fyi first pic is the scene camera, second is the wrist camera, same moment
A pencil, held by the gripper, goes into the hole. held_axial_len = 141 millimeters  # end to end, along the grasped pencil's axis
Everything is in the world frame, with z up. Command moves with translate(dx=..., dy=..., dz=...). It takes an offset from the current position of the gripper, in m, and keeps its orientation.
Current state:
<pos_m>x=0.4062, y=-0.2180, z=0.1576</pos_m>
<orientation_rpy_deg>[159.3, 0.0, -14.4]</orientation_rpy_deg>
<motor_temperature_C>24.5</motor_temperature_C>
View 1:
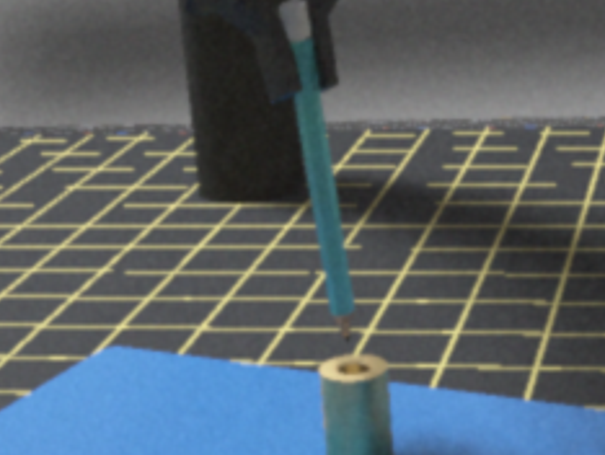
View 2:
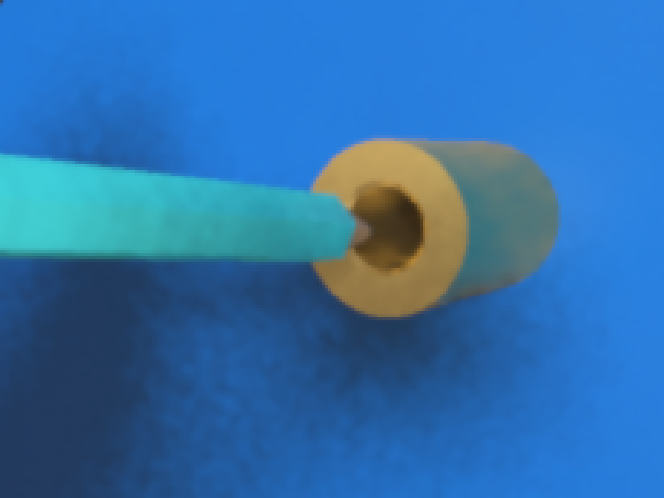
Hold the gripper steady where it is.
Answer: translate(dx=0.0000, dy=0.0000, dz=0.0000)

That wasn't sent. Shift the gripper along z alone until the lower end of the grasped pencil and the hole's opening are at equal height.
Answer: translate(dx=0.0000, dy=0.0000, dz=-0.0100)

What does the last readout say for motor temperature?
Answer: 24.5 C
